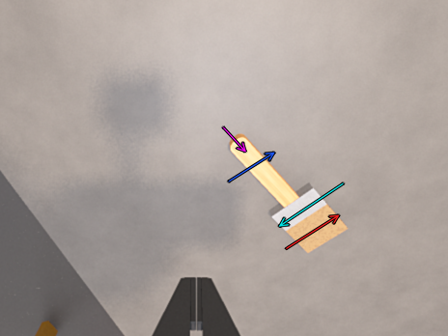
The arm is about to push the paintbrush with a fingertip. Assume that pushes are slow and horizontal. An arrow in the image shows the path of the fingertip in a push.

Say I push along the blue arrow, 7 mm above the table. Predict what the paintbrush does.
It slides, and turns clockwise by about 20° (seen from above).
